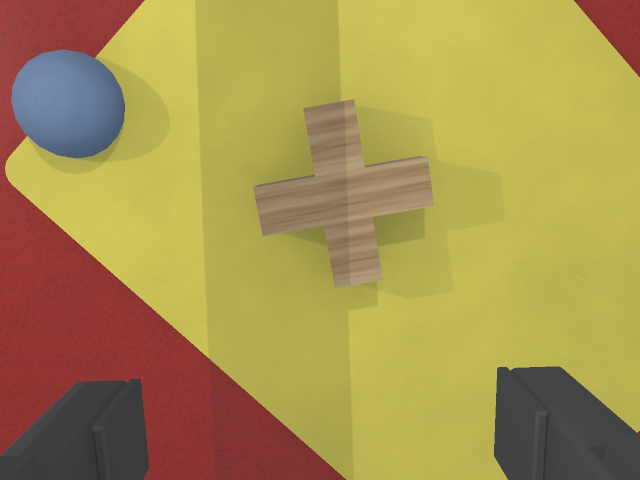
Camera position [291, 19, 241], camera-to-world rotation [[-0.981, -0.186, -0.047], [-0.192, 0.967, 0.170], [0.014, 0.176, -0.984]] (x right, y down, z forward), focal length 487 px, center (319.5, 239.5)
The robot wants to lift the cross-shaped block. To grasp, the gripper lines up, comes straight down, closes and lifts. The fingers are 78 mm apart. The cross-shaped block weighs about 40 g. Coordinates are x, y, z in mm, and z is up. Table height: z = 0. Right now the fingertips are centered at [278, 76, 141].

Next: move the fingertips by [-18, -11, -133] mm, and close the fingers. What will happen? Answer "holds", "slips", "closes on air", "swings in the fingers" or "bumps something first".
holds
